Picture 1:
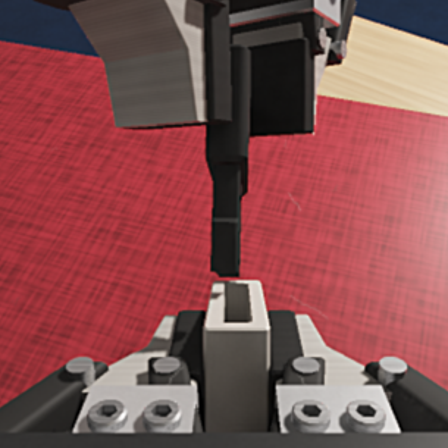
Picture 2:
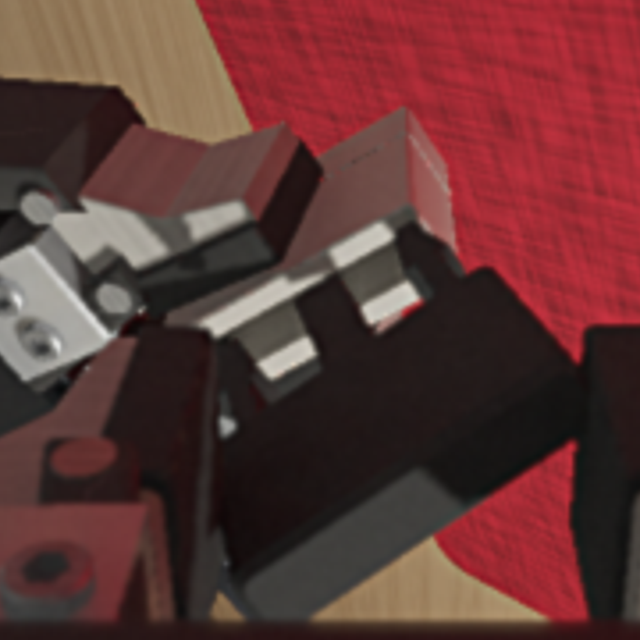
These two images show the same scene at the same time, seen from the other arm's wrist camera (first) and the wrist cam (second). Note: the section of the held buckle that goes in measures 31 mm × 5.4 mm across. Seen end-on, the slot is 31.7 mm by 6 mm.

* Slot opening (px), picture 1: [236, 300]
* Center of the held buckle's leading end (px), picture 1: [226, 275]
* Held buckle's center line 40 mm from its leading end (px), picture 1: [231, 98]
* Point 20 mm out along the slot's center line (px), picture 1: [236, 206]
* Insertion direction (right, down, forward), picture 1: [0.00, 0.98, 0.19]
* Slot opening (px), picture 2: [306, 312]
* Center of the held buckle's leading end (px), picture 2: [325, 301]
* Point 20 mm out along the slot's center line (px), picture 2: [295, 406]
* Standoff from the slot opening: 4.5 mm
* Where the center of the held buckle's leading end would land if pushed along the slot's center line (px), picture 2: [327, 282]
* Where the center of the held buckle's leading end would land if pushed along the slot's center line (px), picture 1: [227, 294]
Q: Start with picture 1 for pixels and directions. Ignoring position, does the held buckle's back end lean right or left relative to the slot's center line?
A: Right
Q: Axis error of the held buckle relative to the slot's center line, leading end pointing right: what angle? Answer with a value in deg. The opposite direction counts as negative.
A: -1.5
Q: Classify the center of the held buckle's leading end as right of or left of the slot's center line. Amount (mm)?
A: Left, 2.1 mm
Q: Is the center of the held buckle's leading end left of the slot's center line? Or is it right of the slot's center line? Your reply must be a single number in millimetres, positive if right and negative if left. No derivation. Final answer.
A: -2.1
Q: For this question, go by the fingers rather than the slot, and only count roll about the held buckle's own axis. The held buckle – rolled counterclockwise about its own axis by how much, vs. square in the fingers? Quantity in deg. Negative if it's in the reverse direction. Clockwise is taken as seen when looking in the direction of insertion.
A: 30.8
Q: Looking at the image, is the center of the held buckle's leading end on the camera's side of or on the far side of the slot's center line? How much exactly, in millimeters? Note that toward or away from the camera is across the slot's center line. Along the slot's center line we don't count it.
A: Far side, 4.5 mm
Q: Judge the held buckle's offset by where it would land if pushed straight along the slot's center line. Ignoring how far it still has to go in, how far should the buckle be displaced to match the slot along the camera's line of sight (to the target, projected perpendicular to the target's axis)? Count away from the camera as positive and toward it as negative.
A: -4.5 mm
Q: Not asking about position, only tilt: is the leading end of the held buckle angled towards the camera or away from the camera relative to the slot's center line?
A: Towards
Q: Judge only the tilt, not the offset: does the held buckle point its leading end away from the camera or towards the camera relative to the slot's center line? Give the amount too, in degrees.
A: Towards, 14.8°
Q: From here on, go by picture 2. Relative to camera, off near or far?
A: Near
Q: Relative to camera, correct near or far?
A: Far
